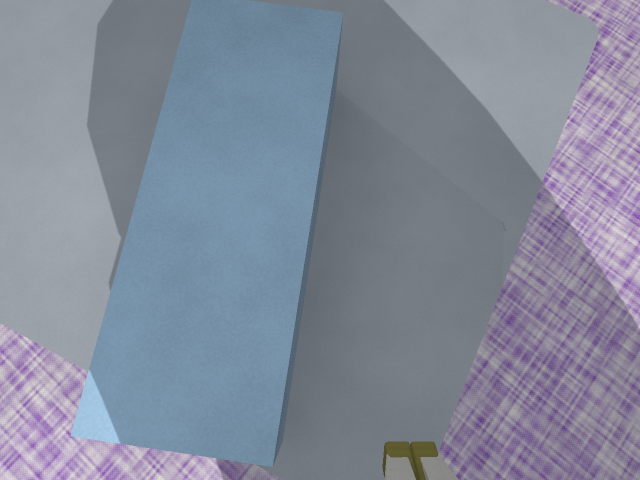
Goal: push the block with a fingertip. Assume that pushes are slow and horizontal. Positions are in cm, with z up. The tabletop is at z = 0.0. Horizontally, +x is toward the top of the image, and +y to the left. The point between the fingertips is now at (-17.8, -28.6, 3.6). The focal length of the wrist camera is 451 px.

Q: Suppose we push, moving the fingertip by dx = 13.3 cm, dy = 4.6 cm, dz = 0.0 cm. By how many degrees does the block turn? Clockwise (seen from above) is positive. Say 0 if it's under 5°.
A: -14

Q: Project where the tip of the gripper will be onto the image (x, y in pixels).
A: (266, 65)

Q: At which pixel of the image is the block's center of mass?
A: (237, 217)
